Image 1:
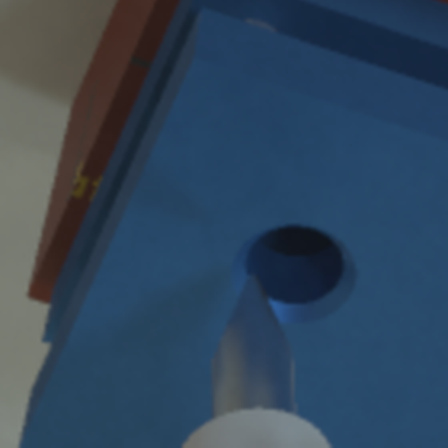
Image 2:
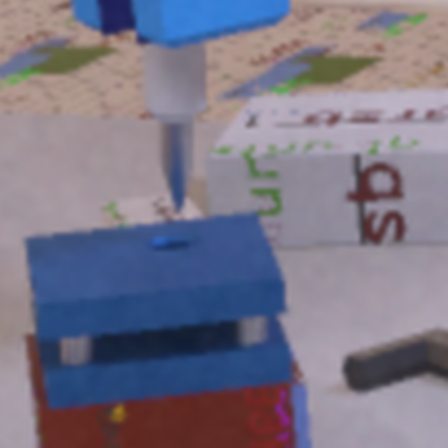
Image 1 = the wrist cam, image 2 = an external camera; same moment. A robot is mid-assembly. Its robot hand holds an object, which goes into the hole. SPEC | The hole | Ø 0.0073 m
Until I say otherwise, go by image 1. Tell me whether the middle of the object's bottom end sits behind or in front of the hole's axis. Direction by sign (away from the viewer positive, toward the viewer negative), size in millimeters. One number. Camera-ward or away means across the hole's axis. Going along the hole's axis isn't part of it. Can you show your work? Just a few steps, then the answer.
Image 1: tip at (252,278), hole at (294,274)
Image 2: tip at (178,213), hole at (172,242)
Let g be the gap along the axis, d the offset away from image 1's camera, and s the offset to the right in image 1
s ≈ -2.9 mm
In image 1 it looks 0.4 mm out along the axis: 0.67 g + 0.74 d + 0.01 s = 0.4
In image 2 it looks 4.6 mm out along the axis: 0.96 g - 0.09 d - 0.25 s = 4.6
Solving: g = 3.8 mm, d = -2.8 mm
Answer: -2.8
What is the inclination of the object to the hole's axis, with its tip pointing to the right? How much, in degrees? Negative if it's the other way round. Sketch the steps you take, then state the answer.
Tip at (252,278)
10 mm back along its center line: (253,381)
If it were straight, that would be at (242,386)
The difference has a component of 10.3 px to the right
At about 15.18 px/mm, that's 10.3 / 15.18 = 0.7 mm
Its back end leans asin(0.7 / 10) = 4° that way, so its tip points to the left
Answer: -4
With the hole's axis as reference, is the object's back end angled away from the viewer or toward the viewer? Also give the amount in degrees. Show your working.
If it were straight, the object would be seen about 42° from end-on
It's seen about 40° from end-on
Its back end leans 42 - 40 = 2° toward the viewer, so its tip points away from the viewer
Answer: toward, 2°
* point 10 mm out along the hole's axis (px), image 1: (287,378)
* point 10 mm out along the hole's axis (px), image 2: (166,182)
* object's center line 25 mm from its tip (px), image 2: (174,62)
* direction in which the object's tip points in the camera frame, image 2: [0.00, 0.91, 0.42]
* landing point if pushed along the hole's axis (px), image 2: (181,235)
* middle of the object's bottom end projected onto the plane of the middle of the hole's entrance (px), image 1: (255,242)
